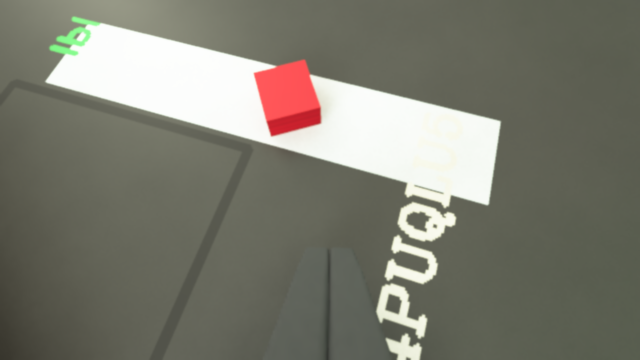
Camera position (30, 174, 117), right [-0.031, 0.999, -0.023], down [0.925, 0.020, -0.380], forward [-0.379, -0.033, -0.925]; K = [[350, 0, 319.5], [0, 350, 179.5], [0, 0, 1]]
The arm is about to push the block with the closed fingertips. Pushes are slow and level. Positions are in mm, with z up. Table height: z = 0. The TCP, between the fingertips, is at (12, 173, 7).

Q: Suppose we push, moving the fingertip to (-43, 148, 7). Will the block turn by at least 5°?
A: Yes.
